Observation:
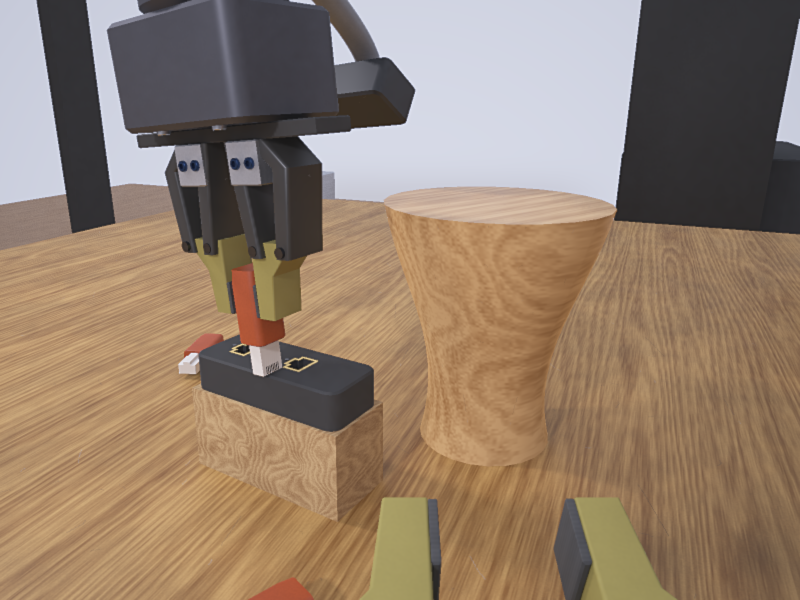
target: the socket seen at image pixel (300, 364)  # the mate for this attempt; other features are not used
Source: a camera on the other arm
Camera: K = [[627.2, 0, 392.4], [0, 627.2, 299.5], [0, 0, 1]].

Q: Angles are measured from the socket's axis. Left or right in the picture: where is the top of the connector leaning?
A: Left
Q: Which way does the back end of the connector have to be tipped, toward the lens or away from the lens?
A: Toward the lens
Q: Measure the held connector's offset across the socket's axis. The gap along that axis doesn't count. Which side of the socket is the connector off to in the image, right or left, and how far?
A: Left, 15.1 mm
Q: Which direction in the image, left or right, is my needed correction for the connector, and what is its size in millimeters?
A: Right, 15.1 mm
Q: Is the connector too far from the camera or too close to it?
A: Too close to the camera, by 6.9 mm.
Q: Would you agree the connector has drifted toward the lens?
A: Yes
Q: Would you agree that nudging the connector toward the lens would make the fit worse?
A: Yes
